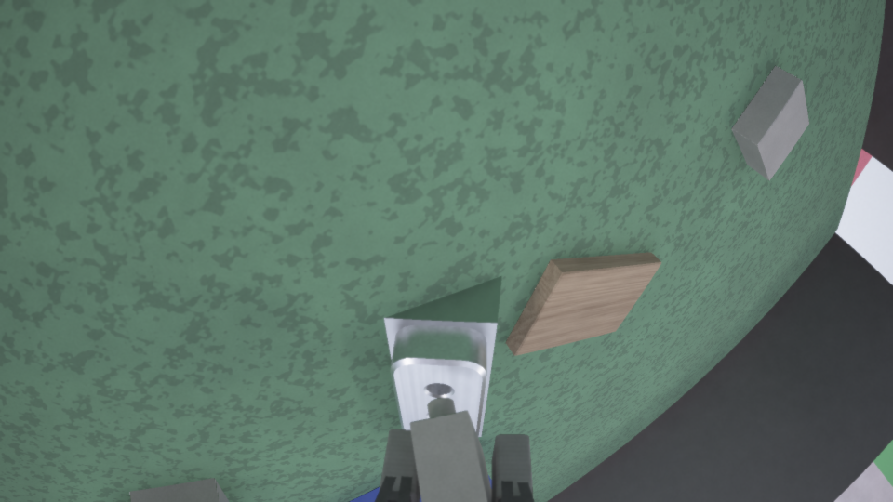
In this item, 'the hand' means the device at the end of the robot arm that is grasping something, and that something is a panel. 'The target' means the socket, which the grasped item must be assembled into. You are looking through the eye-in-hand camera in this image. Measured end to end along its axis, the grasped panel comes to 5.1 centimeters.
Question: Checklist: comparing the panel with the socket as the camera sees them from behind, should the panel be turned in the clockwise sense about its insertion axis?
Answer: Yes
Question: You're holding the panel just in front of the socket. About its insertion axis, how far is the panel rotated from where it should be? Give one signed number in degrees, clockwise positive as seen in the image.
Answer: -10°
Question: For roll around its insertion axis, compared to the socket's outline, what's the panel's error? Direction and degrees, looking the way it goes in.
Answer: Counterclockwise 10°
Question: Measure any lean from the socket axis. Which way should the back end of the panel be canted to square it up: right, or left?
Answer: It should be canted left.
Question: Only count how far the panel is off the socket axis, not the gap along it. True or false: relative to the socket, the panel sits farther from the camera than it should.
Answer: False
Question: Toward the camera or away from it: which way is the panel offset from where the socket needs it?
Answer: Toward
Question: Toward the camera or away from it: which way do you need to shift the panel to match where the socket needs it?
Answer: Away
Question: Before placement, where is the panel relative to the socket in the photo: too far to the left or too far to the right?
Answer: It's too far to the right.
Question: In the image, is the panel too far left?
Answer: No
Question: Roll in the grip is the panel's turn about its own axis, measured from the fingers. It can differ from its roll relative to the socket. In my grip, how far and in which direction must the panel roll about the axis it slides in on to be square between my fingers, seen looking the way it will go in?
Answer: 9° clockwise
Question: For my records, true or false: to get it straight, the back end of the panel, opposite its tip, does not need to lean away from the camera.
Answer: True
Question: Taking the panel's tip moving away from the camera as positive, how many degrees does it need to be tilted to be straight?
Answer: 5°
